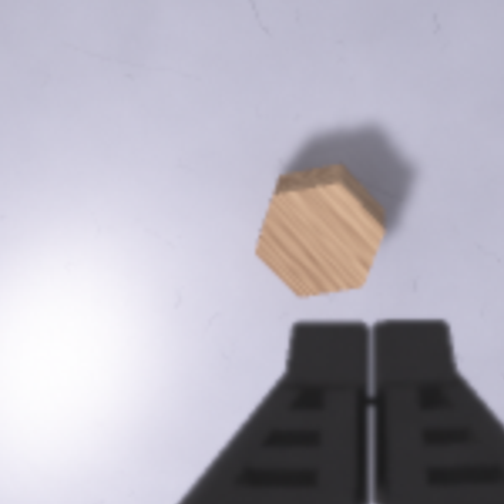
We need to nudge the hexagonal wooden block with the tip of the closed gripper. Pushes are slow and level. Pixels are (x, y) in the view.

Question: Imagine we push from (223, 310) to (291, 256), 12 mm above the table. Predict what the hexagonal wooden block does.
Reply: It slides along with almost no turn.

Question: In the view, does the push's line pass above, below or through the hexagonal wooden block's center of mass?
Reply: Through it

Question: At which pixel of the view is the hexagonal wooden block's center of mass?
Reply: (320, 230)

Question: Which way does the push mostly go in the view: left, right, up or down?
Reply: right
